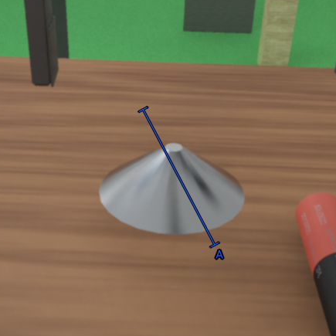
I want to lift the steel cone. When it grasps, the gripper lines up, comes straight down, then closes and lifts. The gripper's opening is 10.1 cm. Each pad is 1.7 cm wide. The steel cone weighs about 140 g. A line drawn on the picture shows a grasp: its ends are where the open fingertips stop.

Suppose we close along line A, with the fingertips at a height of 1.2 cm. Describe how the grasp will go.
It slips out of the fingers as they lift.
